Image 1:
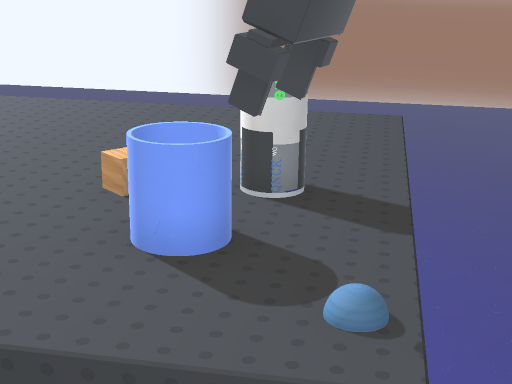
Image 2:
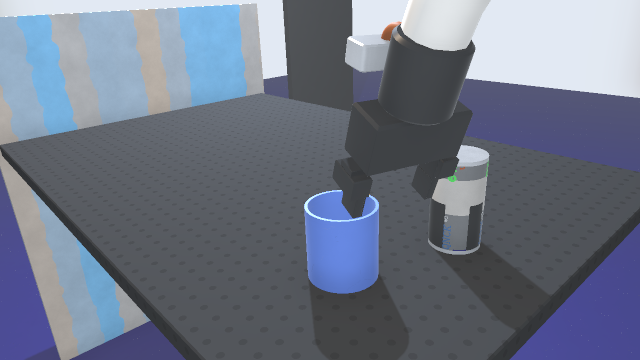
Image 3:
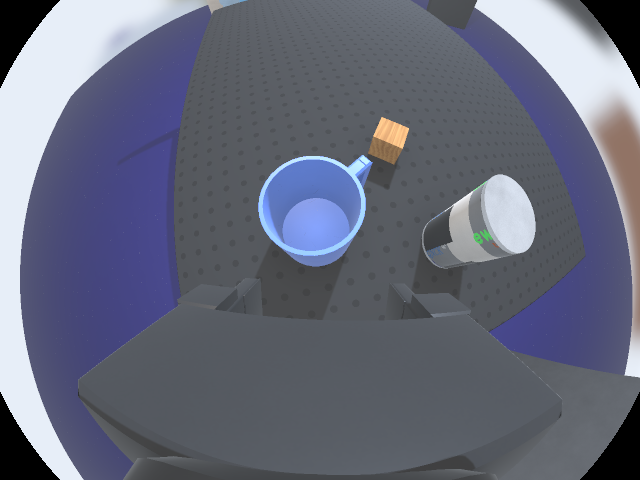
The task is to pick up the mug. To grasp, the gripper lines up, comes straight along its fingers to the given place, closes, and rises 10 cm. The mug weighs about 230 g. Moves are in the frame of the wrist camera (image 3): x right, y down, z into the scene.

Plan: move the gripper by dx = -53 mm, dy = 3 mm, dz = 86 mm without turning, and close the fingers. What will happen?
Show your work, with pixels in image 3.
Open fingertips: (233, 276) and (305, 281)
Their height above the table: 36 mm
Way in: clear.
Between the pads: nothing. They close 8 mm to the side of it.
Answer: The fingers miss it, and close on air.
